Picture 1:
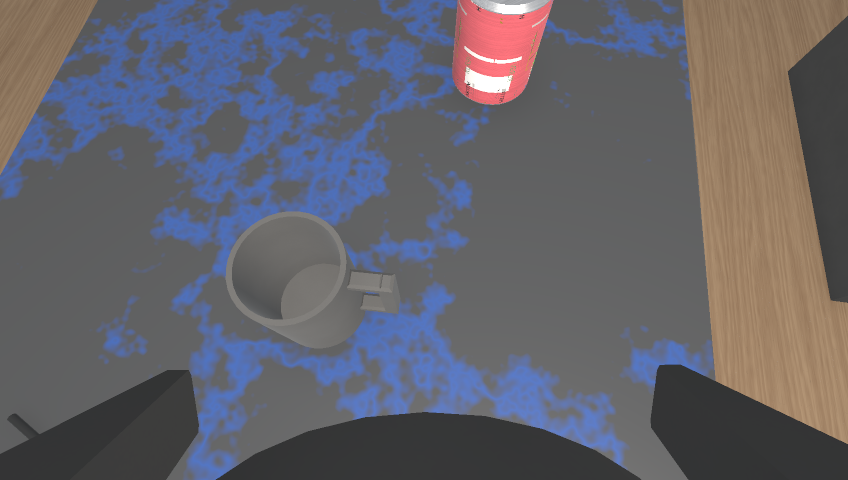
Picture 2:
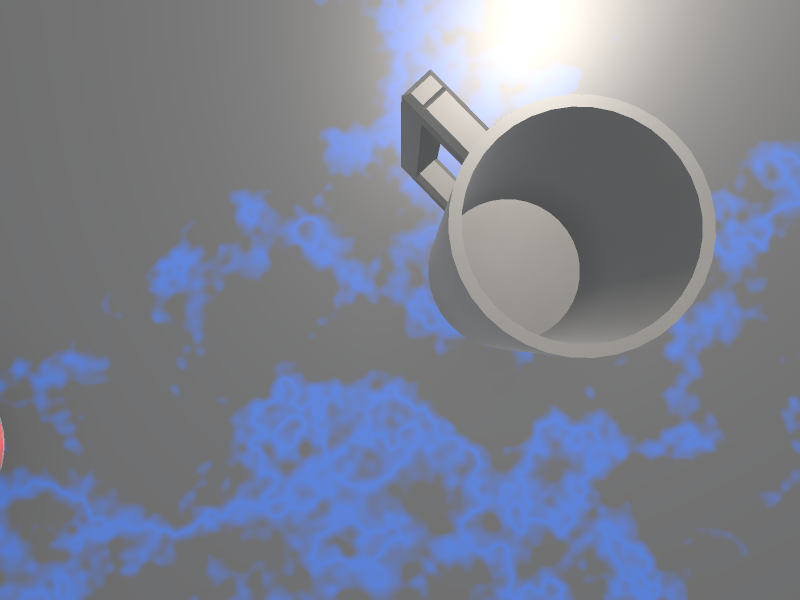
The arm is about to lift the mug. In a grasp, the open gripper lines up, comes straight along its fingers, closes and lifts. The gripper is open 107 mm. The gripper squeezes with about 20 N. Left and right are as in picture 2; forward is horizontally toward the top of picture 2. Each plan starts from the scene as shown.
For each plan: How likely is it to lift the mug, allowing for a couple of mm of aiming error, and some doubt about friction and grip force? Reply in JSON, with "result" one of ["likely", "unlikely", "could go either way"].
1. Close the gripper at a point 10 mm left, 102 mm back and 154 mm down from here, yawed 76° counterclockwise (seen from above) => {"result": "likely"}
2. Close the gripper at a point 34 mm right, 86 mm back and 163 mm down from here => {"result": "unlikely"}
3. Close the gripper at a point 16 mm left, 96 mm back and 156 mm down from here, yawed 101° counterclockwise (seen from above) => {"result": "likely"}
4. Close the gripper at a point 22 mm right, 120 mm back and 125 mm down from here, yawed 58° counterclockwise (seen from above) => {"result": "unlikely"}
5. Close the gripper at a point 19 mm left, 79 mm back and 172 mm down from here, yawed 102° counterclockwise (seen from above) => {"result": "likely"}
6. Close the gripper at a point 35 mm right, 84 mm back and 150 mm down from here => {"result": "unlikely"}
